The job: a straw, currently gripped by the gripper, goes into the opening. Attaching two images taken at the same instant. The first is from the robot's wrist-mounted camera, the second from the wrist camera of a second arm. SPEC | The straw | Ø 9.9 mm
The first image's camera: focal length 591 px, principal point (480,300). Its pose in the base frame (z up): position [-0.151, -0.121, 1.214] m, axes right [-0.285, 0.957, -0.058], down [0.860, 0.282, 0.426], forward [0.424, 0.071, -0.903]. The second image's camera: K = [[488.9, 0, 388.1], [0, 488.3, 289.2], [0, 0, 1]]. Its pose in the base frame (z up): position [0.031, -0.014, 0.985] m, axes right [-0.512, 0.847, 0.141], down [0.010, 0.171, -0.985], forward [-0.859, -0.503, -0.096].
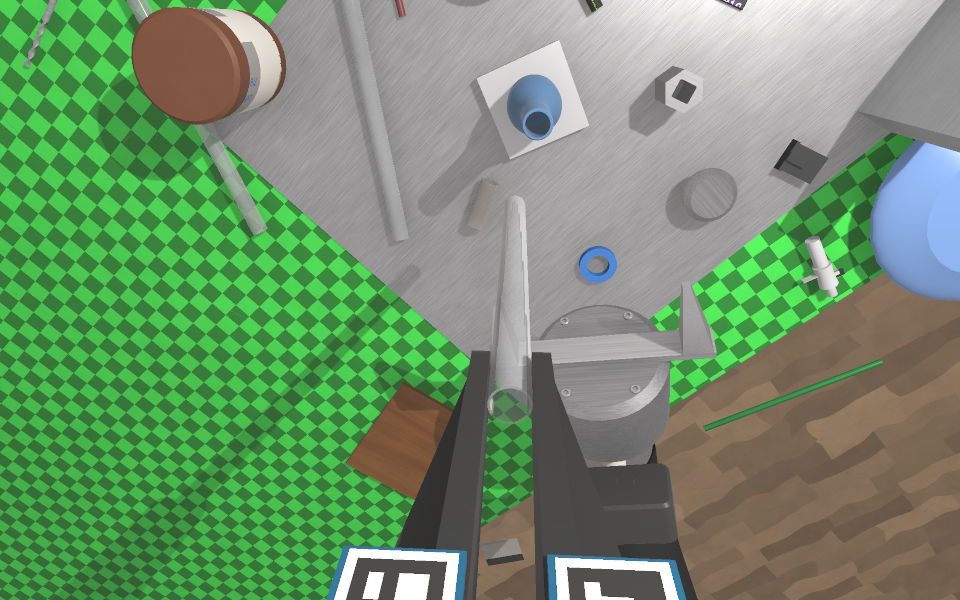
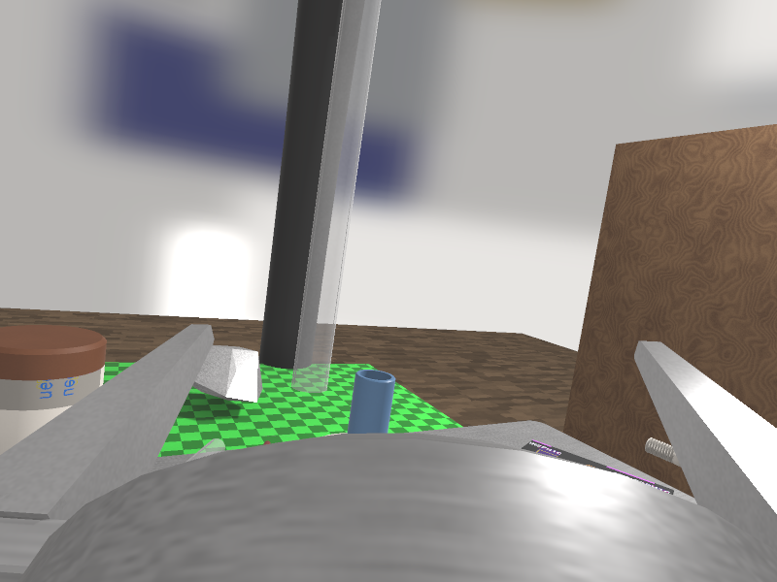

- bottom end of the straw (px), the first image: (514,205)
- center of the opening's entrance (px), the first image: (537,124)
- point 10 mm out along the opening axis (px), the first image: (538,128)
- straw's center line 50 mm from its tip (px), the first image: (514,239)
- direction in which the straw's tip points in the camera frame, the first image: [0.06, -0.41, 0.91]
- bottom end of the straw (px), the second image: (309,387)
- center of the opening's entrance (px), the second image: (375,375)
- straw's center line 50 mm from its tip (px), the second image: (333,209)
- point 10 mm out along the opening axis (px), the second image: (379,347)
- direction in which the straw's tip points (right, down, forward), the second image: [-0.14, 0.99, 0.08]
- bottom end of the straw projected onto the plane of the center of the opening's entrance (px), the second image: (307,398)
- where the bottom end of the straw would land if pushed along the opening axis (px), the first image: (514,204)
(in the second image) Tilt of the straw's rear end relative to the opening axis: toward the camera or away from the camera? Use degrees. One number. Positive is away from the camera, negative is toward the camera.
1.1
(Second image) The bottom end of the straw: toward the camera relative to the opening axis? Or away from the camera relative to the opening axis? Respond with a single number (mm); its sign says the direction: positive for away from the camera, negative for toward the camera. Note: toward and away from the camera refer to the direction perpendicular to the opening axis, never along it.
-33
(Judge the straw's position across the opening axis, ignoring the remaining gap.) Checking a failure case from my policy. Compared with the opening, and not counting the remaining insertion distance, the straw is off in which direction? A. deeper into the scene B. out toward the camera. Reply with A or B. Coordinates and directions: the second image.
B
